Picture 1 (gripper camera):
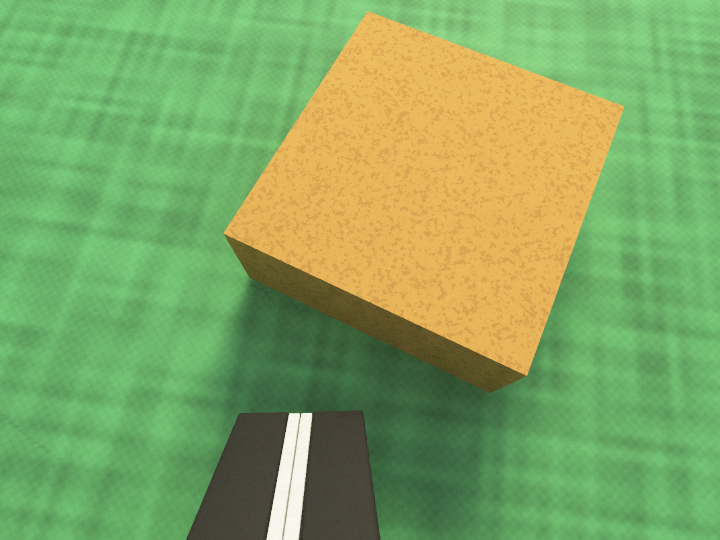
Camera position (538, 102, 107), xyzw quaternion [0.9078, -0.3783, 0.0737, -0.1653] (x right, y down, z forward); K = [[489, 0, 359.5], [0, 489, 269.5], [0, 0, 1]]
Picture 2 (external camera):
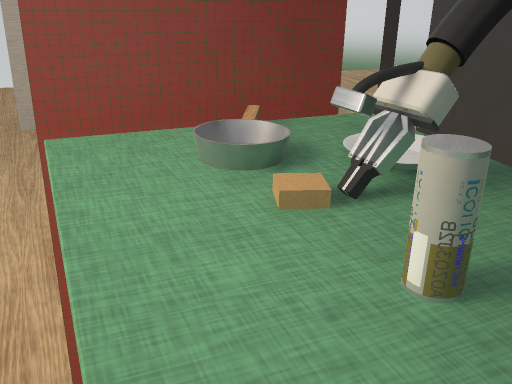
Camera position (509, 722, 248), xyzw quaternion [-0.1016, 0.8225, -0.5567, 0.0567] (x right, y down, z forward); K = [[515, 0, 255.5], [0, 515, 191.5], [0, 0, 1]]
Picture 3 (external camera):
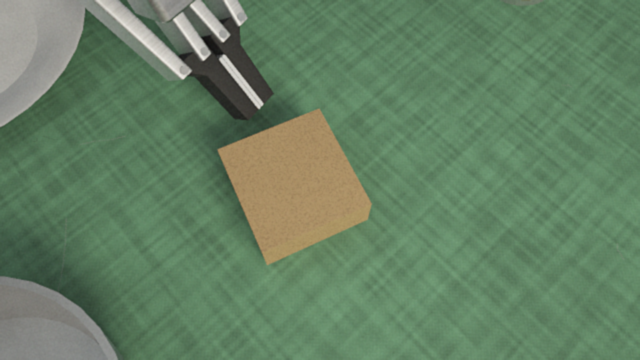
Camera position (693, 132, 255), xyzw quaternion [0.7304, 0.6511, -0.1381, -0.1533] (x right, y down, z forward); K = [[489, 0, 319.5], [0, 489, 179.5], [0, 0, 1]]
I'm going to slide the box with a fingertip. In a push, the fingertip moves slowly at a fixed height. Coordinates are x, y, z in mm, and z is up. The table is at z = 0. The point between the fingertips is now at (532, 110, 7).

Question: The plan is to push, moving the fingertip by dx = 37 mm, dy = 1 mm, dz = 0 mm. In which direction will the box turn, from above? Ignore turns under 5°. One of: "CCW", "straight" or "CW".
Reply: CCW

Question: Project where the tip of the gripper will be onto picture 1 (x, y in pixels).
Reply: (427, 313)

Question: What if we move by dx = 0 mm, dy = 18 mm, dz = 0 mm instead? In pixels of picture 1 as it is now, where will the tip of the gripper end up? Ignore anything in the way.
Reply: (242, 384)

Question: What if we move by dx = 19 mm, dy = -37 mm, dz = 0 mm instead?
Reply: (516, 524)
